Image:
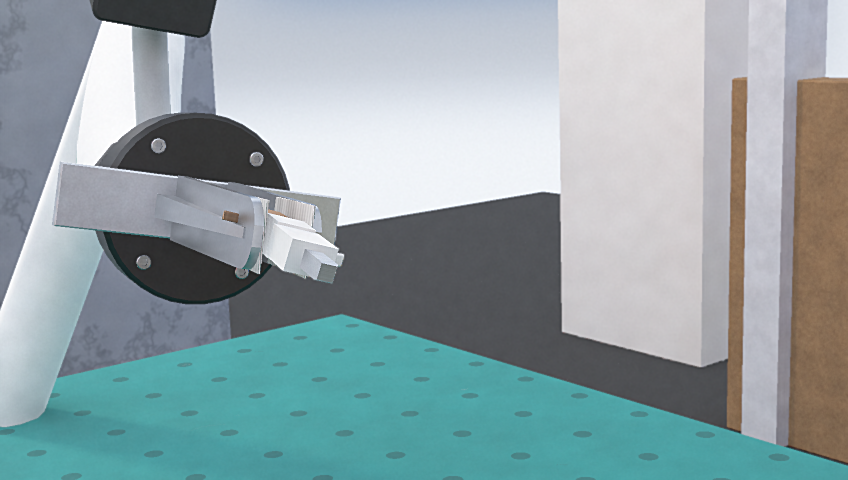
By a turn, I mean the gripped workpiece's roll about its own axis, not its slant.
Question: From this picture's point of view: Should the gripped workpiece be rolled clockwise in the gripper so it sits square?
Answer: No
